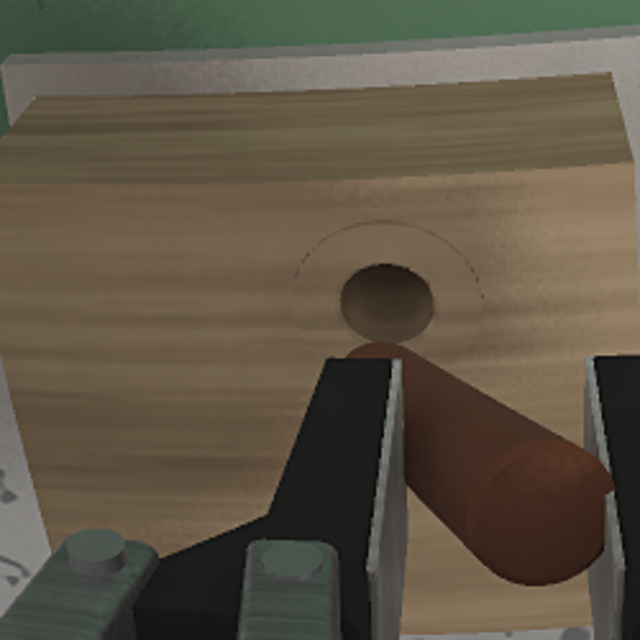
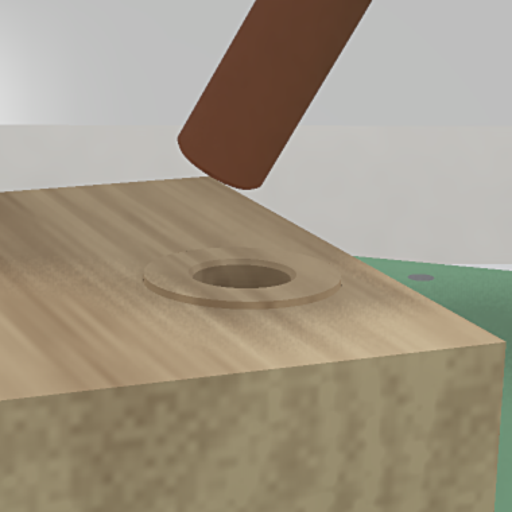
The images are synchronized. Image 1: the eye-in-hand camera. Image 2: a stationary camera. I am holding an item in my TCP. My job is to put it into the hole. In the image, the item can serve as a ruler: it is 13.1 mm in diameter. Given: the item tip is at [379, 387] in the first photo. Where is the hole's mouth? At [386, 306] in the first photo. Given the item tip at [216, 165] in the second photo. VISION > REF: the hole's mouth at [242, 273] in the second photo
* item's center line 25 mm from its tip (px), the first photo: [418, 417]
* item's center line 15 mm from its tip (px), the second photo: [271, 71]
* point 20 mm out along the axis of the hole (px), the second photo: [245, 130]
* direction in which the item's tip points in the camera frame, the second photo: [-0.47, 0.80, 0.37]
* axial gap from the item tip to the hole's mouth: 15.4 mm
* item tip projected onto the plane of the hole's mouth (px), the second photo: [214, 275]
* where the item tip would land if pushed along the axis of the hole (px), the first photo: [387, 330]
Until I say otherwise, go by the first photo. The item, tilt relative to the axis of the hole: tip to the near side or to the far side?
far side
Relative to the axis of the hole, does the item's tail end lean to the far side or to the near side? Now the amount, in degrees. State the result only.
26° to the near side
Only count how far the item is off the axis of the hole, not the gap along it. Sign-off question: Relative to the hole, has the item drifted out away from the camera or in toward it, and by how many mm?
Out away from the camera, 4.0 mm
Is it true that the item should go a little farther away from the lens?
No
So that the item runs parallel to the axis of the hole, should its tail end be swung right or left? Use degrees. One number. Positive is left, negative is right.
11
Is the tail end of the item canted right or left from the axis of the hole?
right
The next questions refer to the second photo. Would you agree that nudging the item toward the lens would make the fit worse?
Yes
